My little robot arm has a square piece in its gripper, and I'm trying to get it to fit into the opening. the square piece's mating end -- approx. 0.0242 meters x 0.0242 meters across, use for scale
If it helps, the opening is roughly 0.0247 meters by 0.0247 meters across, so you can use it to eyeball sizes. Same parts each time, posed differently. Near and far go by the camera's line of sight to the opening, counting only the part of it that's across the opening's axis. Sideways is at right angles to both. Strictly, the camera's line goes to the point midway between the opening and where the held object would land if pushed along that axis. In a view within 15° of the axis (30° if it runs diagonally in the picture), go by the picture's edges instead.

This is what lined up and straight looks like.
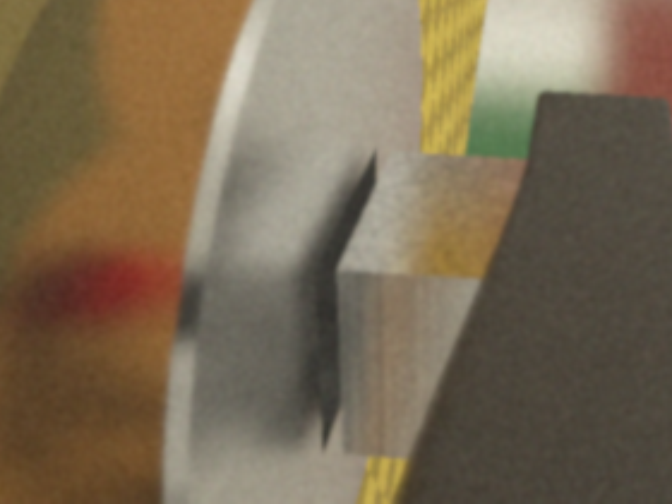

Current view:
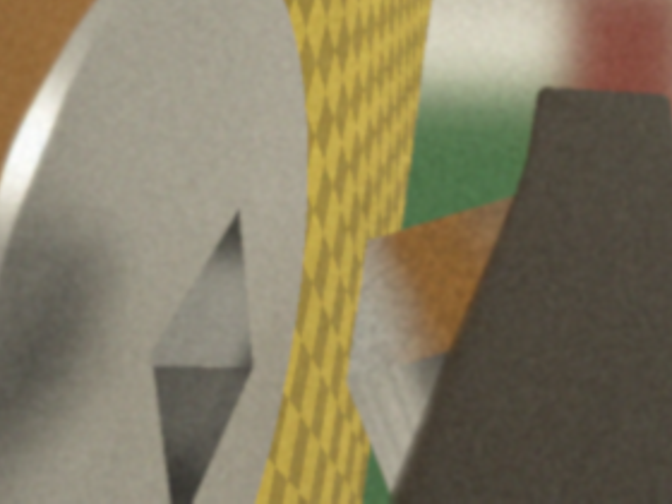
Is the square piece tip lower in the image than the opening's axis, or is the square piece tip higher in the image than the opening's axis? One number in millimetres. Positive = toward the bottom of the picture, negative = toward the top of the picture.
2.2
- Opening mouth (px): (210, 361)

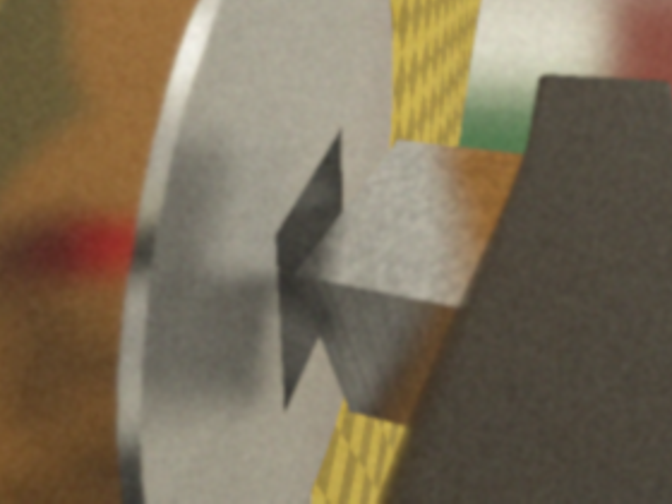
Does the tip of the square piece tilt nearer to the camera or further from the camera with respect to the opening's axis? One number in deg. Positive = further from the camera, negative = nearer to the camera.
20
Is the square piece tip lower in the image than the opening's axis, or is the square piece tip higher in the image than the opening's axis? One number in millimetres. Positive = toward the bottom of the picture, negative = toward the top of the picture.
0.7
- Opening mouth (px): (315, 259)

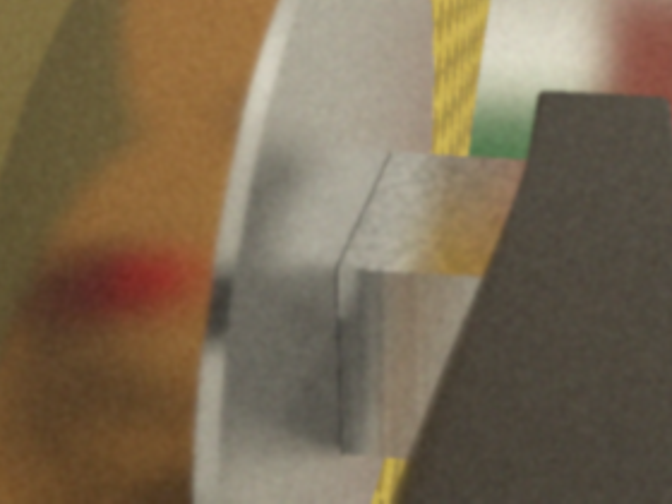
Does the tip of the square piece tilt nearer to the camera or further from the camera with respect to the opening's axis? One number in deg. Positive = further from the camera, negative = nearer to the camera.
0
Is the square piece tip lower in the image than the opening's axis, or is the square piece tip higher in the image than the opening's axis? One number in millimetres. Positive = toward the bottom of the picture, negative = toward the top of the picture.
0.0
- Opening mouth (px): (368, 290)

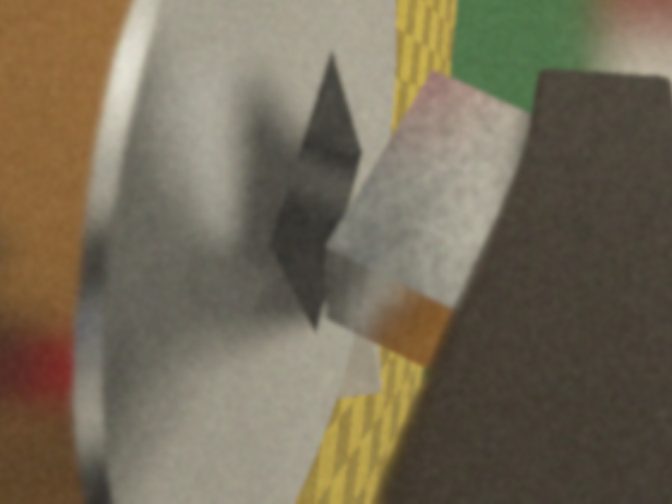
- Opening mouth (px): (323, 191)

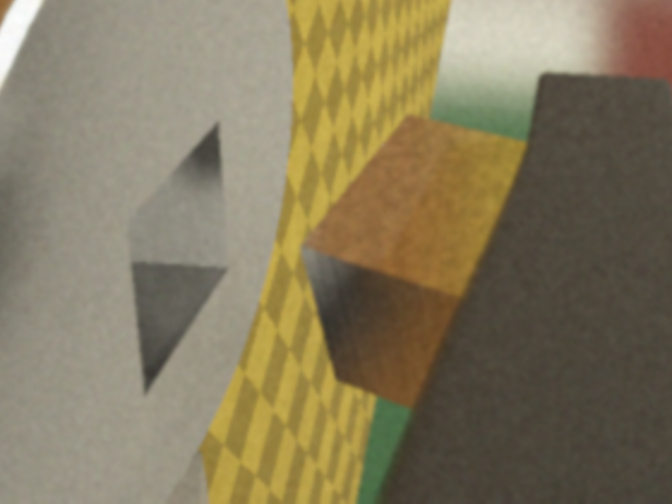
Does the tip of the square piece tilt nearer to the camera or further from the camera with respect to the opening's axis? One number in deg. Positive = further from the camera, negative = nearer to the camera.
15
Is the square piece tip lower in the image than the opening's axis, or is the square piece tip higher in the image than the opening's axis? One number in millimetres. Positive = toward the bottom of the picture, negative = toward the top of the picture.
-2.3
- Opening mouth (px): (184, 248)

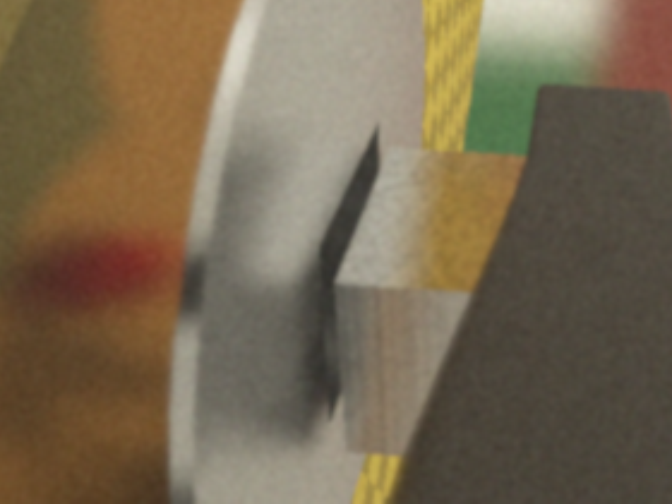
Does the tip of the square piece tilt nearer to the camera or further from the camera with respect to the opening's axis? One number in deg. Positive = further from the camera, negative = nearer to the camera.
0
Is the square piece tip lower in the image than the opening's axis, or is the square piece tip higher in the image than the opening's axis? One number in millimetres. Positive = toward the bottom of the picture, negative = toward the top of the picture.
3.0
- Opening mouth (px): (356, 261)

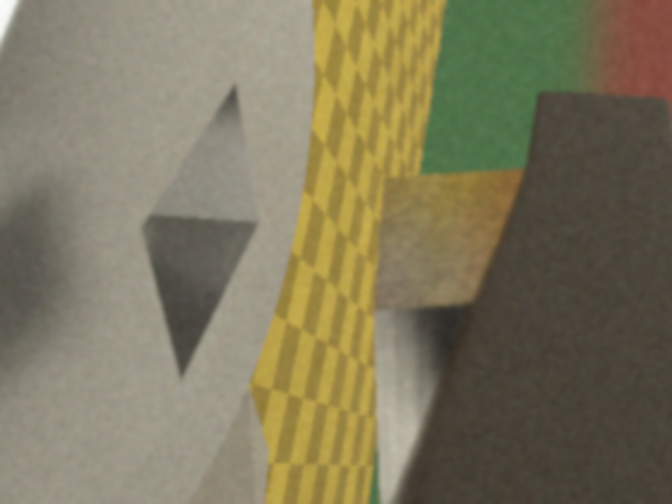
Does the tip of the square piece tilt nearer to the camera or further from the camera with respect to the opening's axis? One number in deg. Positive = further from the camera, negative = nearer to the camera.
-9
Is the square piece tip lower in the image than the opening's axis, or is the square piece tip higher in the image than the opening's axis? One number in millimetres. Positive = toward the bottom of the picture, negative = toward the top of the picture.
9.9
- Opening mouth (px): (209, 224)
